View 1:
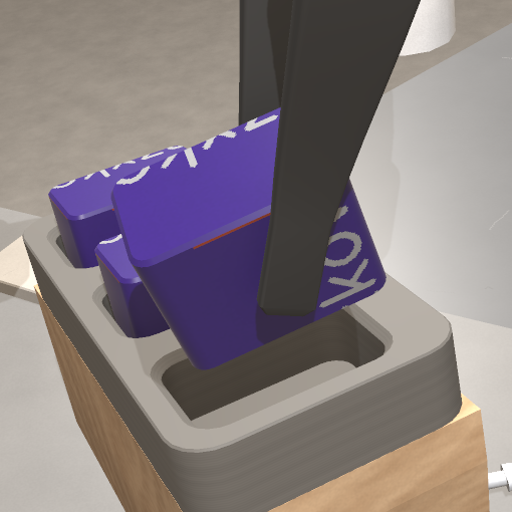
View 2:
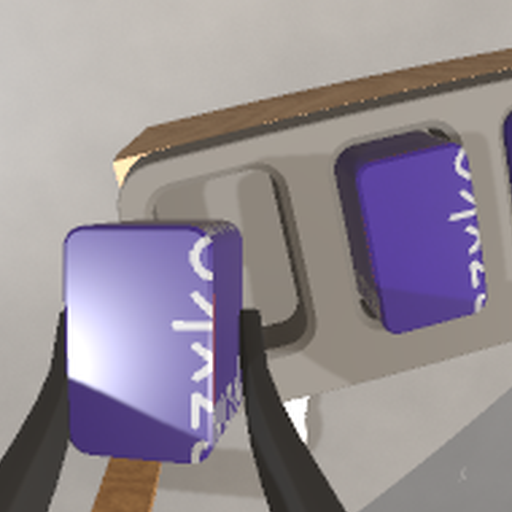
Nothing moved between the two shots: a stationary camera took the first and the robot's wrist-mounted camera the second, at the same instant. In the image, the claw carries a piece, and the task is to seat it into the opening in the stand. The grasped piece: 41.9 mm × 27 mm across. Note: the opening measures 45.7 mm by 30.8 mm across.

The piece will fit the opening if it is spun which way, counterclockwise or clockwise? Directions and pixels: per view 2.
counterclockwise
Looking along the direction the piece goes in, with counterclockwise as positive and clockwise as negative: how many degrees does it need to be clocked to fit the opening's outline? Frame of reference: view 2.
13°
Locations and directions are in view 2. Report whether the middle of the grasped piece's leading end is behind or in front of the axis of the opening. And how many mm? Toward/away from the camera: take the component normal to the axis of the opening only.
1.3 mm behind
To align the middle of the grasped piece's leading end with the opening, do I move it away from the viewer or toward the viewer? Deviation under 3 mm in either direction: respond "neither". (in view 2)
neither
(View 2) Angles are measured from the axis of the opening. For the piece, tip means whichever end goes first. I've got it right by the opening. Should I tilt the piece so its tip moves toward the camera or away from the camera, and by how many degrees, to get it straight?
Tip toward the camera, 13°
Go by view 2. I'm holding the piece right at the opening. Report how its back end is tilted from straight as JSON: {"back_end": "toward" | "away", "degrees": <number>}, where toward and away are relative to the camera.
{"back_end": "toward", "degrees": 13}
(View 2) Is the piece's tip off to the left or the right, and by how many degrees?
The right, 13°
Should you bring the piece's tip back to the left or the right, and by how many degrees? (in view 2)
The left, 13°
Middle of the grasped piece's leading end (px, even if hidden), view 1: (276,289)
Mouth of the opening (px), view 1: (270,355)
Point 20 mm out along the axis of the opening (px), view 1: (253,277)
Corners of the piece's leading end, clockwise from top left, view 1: (172,290), (346,211), (387,287), (199,374)
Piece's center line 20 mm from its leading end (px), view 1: (243,221)
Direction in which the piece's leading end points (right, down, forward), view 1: [0.26, 0.68, 0.69]
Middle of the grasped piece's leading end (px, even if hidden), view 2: (179,318)
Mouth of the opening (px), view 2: (233,272)
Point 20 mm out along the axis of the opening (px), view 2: (240,298)
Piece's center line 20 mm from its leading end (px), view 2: (153,335)
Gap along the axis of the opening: 23.2 mm
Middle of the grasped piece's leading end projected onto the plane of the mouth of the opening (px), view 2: (178,285)
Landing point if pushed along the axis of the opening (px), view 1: (297,382)
